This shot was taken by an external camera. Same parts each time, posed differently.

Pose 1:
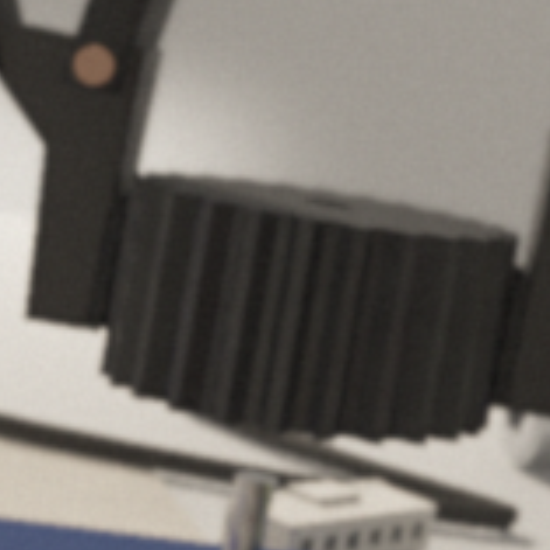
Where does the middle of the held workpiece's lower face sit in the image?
(296, 395)
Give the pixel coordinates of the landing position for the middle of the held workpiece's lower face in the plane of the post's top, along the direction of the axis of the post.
(278, 488)
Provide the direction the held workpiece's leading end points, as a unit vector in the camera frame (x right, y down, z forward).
[-0.17, 0.99, -0.03]

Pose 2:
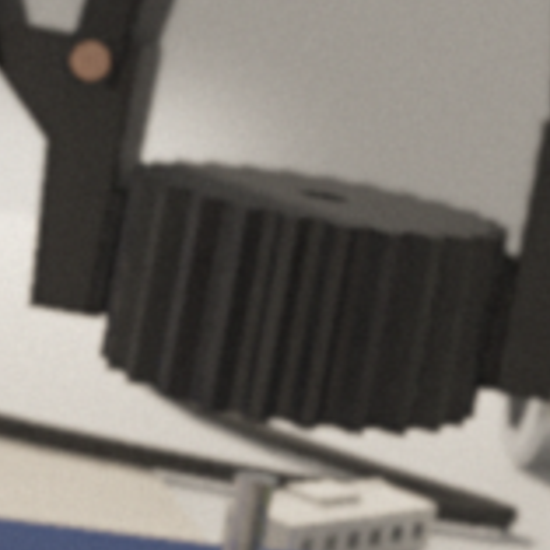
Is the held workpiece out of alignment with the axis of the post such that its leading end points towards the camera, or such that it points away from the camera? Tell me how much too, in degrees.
away, 2 degrees
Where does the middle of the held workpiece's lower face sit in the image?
(290, 380)
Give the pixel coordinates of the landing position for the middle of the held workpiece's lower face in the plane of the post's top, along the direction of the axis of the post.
(272, 473)
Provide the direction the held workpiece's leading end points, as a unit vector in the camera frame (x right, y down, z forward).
[-0.19, 0.98, 0.01]

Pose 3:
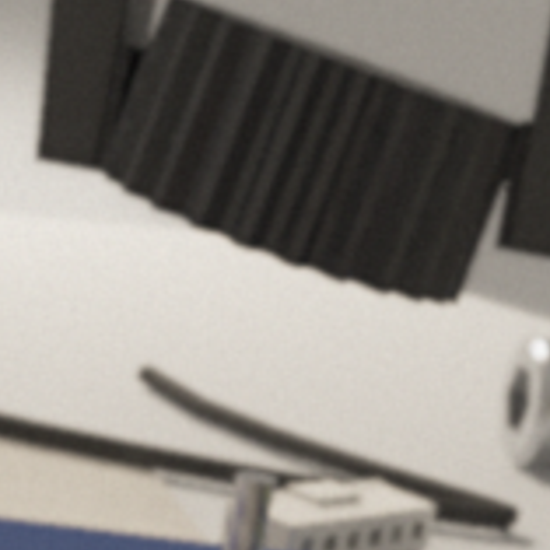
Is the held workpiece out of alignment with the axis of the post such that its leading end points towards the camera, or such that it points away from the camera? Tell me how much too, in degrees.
away, 2 degrees
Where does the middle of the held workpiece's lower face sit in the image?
(282, 234)
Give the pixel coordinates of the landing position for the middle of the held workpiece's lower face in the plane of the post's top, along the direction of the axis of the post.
(237, 469)
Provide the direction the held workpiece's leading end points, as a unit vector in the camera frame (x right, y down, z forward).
[-0.36, 0.93, -0.03]

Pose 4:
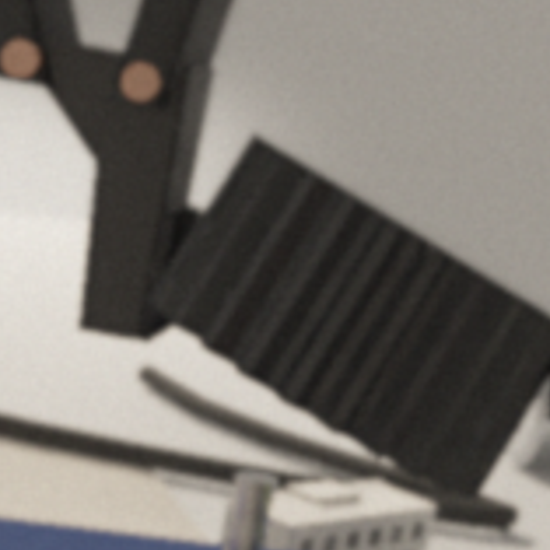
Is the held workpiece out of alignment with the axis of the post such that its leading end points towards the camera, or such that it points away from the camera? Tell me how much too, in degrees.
towards, 4 degrees
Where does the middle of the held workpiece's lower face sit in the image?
(314, 395)
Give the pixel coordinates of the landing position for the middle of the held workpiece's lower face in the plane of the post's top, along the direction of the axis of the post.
(297, 485)
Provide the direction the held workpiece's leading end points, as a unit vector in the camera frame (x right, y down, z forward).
[-0.52, 0.85, -0.13]

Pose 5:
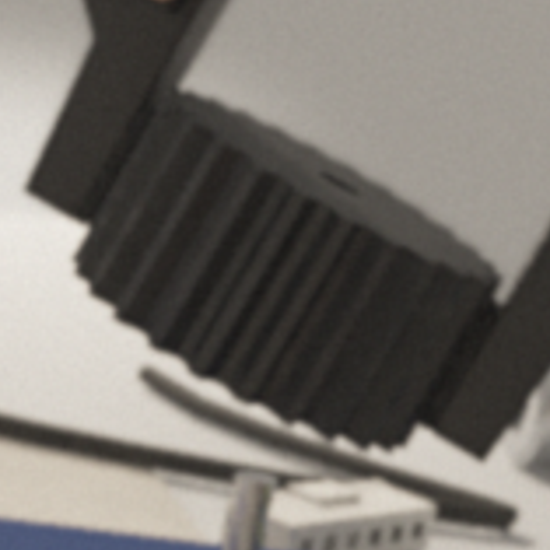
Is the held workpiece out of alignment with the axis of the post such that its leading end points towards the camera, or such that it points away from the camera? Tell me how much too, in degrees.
away, 4 degrees
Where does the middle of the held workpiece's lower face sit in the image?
(242, 347)
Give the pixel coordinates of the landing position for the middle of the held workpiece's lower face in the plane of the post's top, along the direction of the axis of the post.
(219, 469)
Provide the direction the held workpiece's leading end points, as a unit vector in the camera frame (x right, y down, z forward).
[-0.51, 0.86, -0.01]
